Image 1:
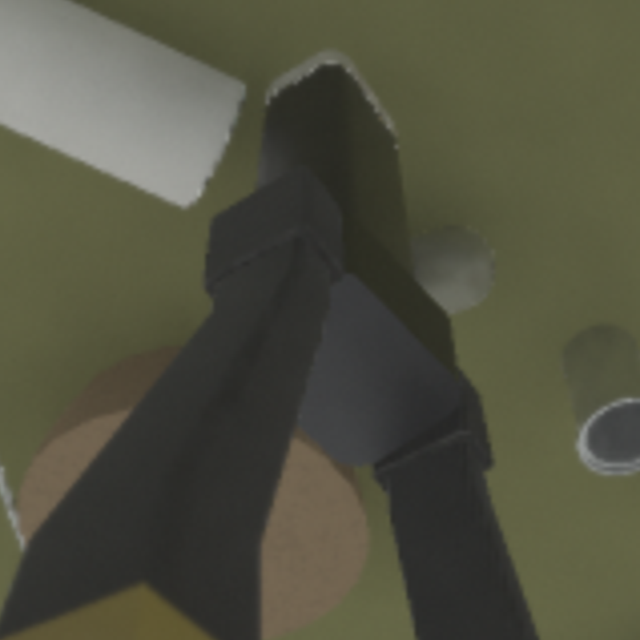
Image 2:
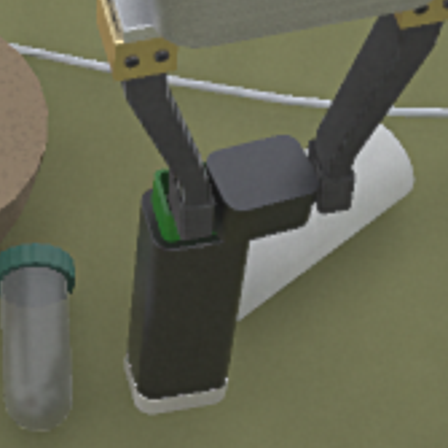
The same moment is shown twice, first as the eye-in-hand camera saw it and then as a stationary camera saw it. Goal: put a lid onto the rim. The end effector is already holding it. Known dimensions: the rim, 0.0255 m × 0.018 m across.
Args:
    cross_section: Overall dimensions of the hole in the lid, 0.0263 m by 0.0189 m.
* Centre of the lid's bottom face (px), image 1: (348, 309)
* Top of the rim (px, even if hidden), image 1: (336, 390)
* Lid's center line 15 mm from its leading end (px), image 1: (346, 363)
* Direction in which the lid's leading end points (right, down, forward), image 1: [0.06, -0.45, 0.89]
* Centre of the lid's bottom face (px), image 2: (253, 207)
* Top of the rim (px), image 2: (199, 187)
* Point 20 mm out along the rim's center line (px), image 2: (204, 148)
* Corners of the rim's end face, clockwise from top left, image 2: (152, 170), (232, 157), (248, 204), (166, 218)
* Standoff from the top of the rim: 1 mm
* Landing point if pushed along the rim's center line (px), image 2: (252, 209)
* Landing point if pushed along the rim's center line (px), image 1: (348, 304)

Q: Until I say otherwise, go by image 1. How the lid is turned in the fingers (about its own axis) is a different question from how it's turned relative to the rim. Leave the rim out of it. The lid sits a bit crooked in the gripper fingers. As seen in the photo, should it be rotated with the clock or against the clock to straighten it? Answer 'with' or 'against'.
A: with

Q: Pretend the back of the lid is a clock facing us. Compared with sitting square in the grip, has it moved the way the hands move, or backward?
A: It has moved backward, 8°.

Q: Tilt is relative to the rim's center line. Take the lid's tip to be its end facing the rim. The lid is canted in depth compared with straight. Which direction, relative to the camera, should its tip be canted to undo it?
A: Toward the camera

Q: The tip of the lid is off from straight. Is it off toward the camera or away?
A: away

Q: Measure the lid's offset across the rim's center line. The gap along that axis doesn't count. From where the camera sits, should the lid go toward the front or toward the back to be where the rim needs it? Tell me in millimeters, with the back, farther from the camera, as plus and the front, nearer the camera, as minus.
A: +17 mm

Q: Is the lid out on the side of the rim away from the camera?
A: No

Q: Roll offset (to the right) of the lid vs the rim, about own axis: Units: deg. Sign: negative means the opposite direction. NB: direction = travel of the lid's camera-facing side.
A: -8

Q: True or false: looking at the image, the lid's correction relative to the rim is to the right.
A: False

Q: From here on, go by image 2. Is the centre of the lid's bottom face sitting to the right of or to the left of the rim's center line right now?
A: Right
